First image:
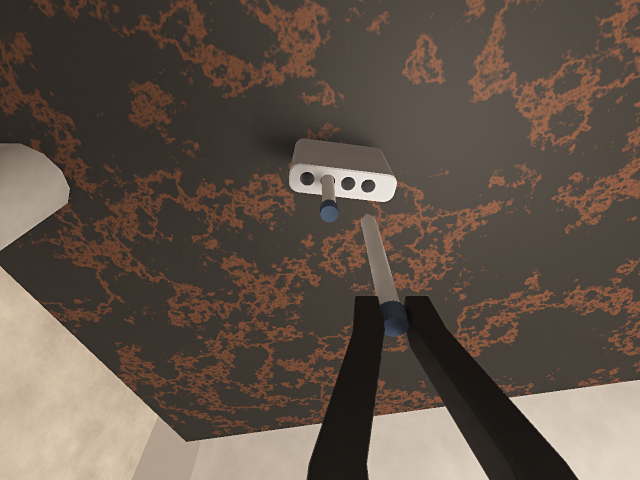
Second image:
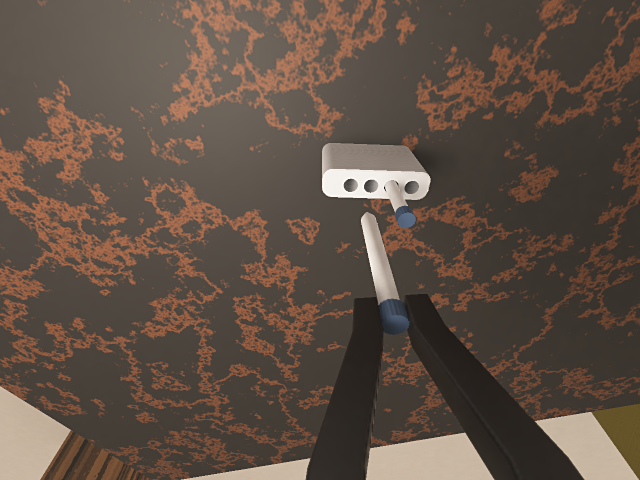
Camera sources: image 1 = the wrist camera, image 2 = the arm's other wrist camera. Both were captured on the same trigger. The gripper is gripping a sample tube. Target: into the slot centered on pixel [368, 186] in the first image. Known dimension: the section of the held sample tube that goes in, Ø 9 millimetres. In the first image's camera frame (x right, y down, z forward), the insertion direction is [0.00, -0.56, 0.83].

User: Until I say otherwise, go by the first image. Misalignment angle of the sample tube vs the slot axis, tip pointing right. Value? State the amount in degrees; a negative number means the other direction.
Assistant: 0.0
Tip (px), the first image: (366, 215)
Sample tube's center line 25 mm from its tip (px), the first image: (372, 237)
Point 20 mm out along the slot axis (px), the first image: (371, 198)
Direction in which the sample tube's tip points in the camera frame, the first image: [0.00, -0.56, 0.83]
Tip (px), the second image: (366, 213)
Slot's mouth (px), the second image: (350, 185)
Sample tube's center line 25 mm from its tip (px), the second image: (372, 235)
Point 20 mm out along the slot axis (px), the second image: (353, 197)
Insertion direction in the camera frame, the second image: [0.00, -0.56, 0.83]
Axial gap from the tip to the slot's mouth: 43.7 mm
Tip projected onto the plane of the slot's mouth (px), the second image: (359, 184)
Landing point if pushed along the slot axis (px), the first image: (359, 186)
